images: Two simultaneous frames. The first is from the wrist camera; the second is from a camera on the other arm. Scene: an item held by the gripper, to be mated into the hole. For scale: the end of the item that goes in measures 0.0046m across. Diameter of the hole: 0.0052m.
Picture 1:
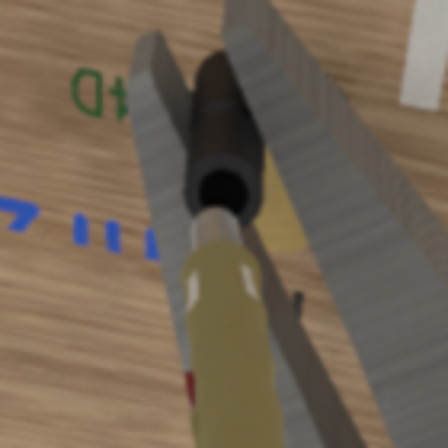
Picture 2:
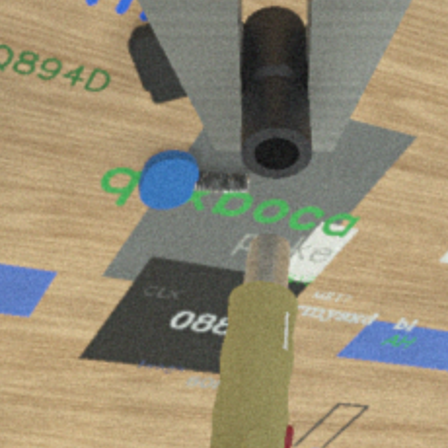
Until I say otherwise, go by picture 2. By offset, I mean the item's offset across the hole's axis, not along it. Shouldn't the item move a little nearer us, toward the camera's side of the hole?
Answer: Yes

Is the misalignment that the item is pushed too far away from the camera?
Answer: Yes

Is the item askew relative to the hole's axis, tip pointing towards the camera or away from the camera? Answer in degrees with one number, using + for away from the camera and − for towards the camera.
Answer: 3

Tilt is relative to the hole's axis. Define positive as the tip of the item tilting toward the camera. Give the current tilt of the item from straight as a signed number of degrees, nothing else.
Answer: -3

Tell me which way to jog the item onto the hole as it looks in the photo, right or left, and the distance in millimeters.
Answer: Right, 0.9 millimeters
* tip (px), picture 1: (215, 230)
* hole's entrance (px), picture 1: (223, 194)
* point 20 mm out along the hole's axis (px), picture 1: (215, 309)
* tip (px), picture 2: (270, 247)
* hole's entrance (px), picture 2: (276, 154)
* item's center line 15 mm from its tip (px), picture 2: (256, 360)
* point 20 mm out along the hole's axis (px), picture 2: (279, 294)
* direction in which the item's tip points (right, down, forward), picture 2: [0.08, -0.68, 0.73]
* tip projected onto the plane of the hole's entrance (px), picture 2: (269, 170)
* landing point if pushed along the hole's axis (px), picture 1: (219, 167)
